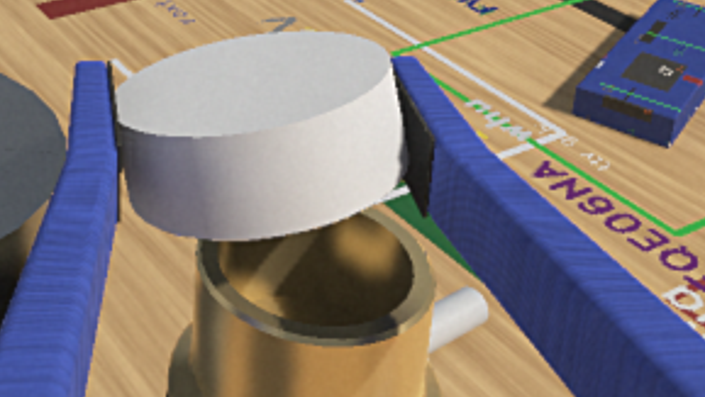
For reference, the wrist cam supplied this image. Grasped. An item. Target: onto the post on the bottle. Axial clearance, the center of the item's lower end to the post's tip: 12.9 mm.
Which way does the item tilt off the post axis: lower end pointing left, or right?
right
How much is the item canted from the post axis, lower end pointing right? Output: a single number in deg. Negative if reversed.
14
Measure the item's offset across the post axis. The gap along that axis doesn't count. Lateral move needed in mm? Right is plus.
7.5 mm
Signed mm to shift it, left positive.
-7.5 mm
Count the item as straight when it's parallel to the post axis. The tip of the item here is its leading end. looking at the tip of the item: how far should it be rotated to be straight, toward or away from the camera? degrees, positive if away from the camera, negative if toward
+10°
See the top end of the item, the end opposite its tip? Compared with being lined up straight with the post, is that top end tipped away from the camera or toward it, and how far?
Away from the camera, 10 degrees.
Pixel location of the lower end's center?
(266, 173)
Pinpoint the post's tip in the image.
(314, 257)
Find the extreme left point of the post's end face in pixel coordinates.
(201, 242)
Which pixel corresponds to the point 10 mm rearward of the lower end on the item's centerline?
(252, 107)
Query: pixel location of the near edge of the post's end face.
(310, 337)
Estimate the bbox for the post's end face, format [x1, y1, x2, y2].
[200, 190, 431, 338]
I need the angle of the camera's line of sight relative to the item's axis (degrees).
67
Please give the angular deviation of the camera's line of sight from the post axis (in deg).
52
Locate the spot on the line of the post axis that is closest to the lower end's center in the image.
(320, 181)
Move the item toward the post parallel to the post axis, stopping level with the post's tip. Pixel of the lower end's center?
(261, 249)
